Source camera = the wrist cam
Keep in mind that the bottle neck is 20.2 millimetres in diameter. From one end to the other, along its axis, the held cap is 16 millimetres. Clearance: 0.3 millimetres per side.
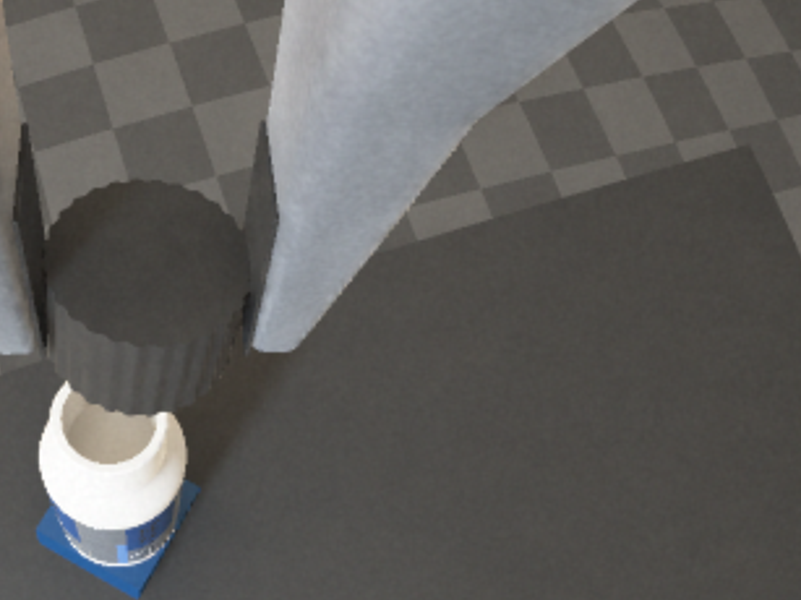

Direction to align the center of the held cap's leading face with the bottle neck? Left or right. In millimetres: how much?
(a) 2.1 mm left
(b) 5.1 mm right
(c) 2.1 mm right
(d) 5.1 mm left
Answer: d
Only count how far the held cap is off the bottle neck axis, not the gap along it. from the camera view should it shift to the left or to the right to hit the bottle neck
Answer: to the left
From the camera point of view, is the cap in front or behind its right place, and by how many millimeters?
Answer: In front, 1.6 mm
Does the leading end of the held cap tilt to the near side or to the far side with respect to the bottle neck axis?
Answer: near side
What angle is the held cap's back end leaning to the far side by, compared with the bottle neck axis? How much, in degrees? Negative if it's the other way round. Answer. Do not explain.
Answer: 6
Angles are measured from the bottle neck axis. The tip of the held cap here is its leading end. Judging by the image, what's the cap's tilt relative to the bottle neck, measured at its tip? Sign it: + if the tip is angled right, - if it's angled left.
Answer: -4°
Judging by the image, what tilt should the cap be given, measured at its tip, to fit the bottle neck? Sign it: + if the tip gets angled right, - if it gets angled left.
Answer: 4°
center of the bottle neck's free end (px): (109, 417)
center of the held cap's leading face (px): (139, 333)
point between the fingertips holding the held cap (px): (144, 310)
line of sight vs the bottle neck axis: 20°
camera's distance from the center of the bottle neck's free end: 14.5 cm
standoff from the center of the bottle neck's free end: 35.8 mm
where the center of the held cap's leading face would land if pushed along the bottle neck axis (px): (139, 425)
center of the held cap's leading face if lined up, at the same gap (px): (99, 324)
